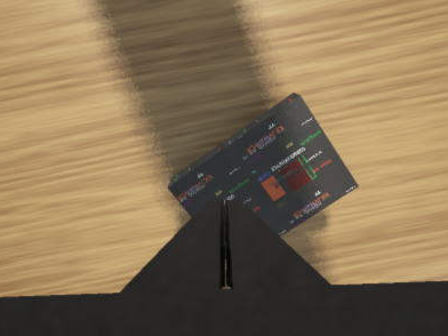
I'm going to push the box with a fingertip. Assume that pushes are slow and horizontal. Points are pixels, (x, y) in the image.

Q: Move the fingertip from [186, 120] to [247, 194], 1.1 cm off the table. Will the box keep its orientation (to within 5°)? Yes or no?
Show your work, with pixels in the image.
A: In the image, it goes mostly down.
The center of mass is at [262, 181].
The push's line passes left of the center of mass.
Pushing down, left of the center of mass, turns it counterclockwise.
Answer: No
